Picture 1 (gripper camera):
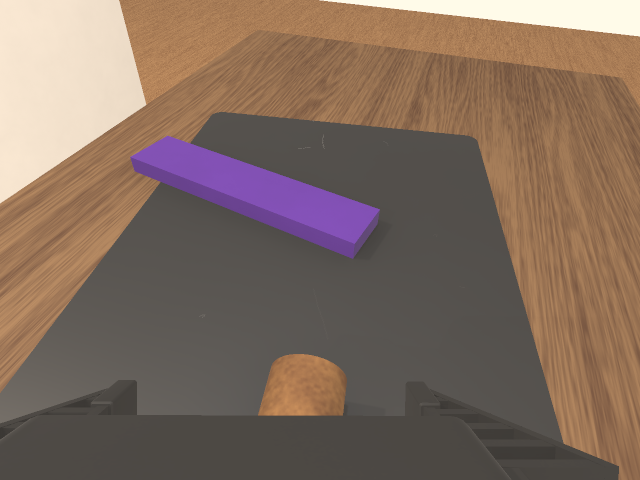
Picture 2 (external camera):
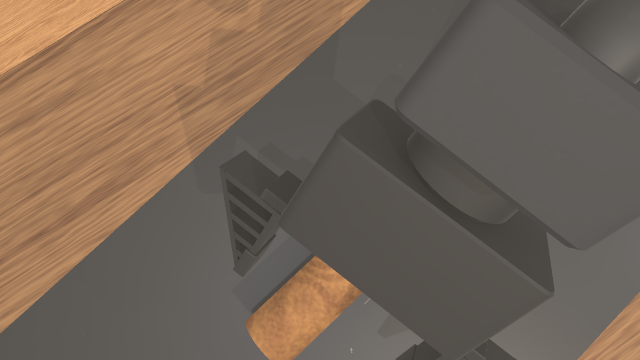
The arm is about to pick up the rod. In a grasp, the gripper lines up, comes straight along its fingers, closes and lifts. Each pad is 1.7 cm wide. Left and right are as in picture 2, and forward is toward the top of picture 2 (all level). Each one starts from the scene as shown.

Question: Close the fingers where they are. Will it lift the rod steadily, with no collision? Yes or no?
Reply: No

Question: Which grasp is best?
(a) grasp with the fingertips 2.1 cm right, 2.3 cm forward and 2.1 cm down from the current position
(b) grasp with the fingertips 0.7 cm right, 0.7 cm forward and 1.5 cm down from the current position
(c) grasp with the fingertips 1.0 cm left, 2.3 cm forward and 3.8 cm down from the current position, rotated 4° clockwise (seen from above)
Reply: (c)

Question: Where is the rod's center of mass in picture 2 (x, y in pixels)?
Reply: [313, 297]

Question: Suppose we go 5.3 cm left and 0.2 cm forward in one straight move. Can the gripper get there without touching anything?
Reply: Yes.

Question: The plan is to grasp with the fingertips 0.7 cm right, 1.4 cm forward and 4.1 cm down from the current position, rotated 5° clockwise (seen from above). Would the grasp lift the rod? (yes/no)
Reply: yes

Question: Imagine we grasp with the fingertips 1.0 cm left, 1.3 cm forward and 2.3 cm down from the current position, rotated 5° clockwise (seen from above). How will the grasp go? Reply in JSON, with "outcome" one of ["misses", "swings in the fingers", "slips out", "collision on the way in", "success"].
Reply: {"outcome": "slips out"}

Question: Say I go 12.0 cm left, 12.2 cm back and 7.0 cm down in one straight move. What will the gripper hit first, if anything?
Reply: The table

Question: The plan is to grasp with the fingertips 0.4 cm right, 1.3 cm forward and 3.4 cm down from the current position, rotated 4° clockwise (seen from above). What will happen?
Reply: It's held firmly, and lifts cleanly.

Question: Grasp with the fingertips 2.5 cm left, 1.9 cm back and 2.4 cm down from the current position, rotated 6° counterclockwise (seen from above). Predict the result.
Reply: It slips out of the fingers as they lift.

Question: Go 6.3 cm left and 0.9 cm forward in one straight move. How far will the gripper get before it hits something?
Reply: All the way

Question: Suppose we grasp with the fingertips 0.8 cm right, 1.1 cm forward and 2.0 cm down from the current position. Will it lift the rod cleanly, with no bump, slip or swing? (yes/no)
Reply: no

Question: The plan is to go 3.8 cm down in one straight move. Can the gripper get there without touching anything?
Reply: Yes
